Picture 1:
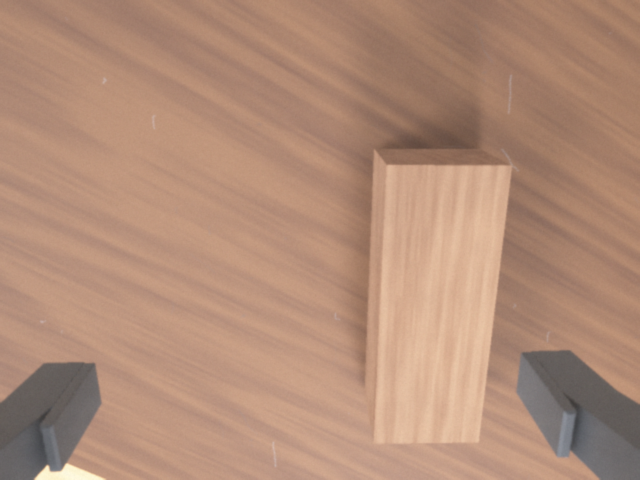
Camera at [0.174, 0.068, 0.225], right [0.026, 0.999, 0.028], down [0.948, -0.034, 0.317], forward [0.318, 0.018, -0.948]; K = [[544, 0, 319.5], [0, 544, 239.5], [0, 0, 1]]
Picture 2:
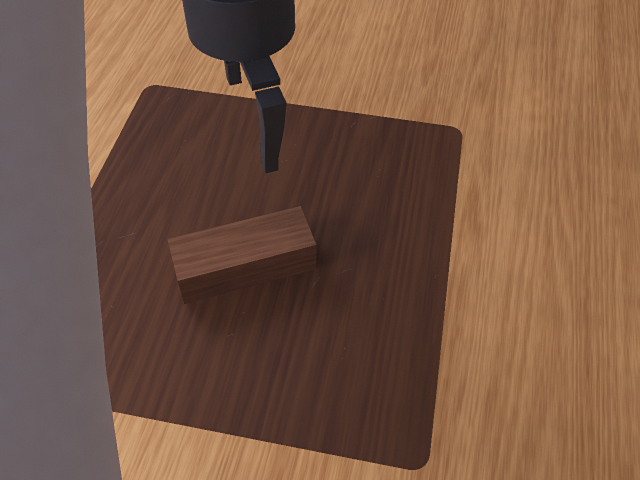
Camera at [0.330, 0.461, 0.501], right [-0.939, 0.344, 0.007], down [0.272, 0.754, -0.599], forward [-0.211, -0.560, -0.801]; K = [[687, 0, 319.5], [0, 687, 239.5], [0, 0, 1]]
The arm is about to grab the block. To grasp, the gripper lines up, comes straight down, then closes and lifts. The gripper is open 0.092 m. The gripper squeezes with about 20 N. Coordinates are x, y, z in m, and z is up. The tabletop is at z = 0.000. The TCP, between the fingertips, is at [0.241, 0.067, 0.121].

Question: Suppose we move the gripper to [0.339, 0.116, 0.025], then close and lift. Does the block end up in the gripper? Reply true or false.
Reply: false
